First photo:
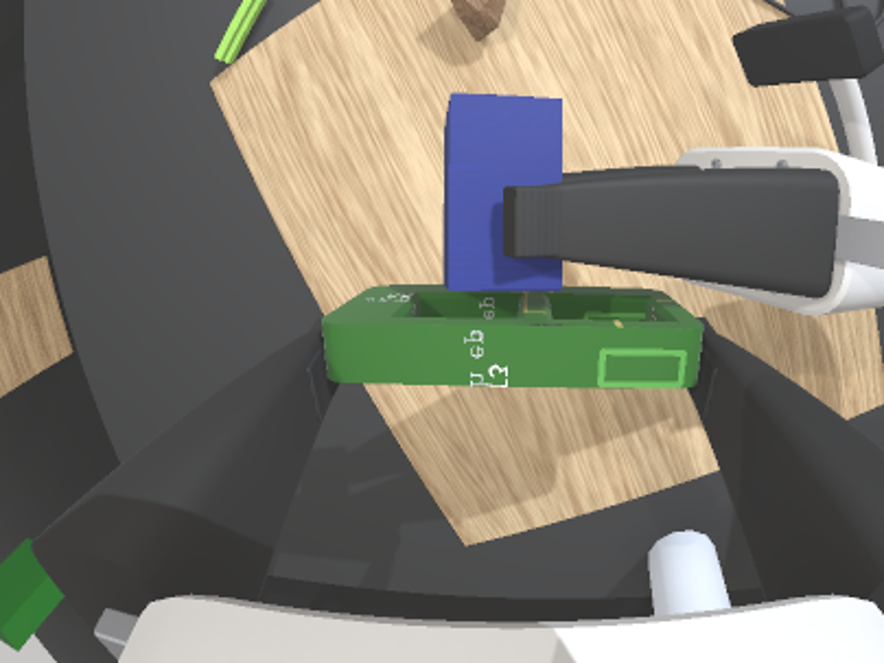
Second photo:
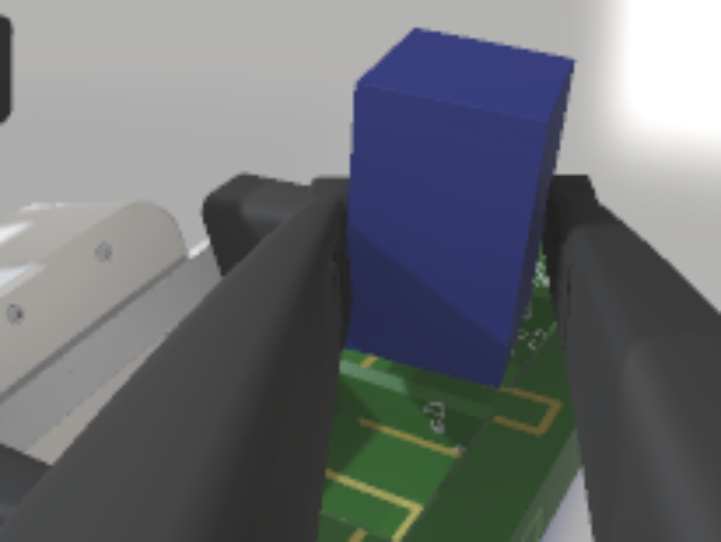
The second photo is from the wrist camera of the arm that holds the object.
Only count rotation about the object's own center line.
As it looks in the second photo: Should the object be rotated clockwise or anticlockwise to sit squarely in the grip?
anticlockwise
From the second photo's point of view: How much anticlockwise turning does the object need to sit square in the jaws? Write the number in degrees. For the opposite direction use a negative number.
+16
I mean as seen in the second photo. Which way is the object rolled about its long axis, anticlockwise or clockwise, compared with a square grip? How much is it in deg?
clockwise, 16°
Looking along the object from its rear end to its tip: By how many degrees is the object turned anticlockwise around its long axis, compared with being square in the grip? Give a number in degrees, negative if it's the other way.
-16
